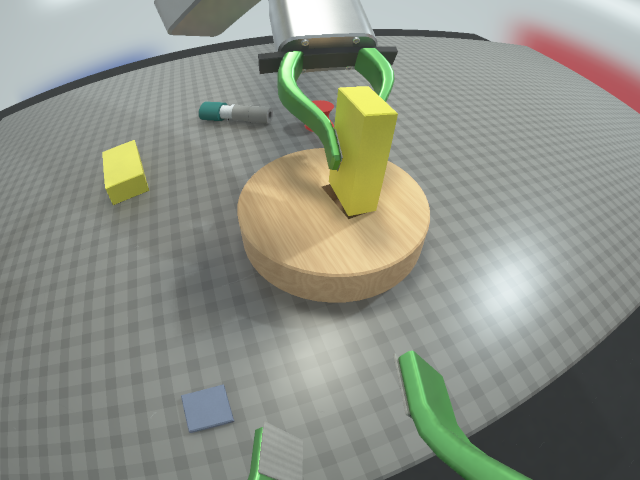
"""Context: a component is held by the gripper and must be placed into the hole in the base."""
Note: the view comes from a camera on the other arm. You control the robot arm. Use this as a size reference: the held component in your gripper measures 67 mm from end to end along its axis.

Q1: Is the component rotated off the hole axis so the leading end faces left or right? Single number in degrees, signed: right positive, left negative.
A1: -3
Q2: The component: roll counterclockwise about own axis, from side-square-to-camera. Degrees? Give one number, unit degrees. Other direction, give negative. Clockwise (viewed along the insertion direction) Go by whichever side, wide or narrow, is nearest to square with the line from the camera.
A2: +29
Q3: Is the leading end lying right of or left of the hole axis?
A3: Right
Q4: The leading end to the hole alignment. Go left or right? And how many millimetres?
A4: 2.3 mm left
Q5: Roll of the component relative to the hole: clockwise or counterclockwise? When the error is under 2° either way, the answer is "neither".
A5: Clockwise
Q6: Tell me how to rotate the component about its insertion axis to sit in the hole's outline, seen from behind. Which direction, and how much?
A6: Counterclockwise, 8 degrees
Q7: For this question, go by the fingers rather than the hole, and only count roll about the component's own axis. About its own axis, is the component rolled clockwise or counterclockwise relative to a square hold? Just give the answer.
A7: Counterclockwise
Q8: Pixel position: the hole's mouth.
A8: (347, 197)
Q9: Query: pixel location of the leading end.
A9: (351, 196)
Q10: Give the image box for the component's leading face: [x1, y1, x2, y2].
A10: [329, 178, 374, 216]
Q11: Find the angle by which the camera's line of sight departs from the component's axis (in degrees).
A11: 50
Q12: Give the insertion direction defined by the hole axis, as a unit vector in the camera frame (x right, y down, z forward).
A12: [-0.01, 0.69, 0.73]
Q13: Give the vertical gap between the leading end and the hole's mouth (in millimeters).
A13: 1.1
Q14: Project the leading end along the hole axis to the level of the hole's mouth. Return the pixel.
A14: (351, 197)
